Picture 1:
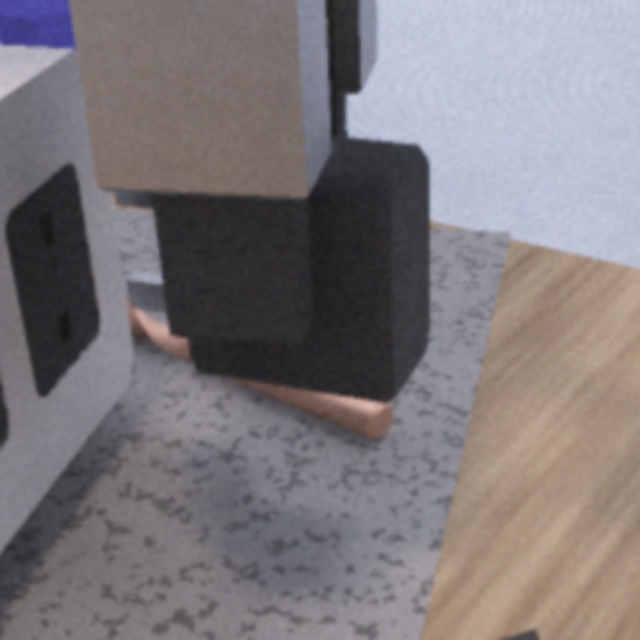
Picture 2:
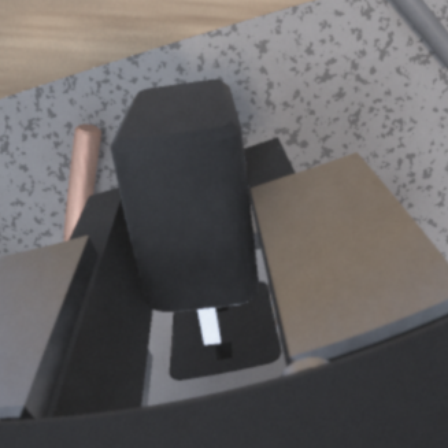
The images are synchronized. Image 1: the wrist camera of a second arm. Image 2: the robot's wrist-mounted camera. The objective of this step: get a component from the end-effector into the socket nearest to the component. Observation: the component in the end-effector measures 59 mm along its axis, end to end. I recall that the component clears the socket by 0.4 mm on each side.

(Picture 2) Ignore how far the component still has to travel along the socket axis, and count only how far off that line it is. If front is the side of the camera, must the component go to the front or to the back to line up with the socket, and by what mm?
To the back, 10.5 mm.
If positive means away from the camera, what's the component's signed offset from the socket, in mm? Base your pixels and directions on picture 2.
-10.5 mm
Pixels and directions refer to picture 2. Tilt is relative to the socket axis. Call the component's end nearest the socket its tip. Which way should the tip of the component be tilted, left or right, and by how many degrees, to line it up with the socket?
Right, 7 degrees
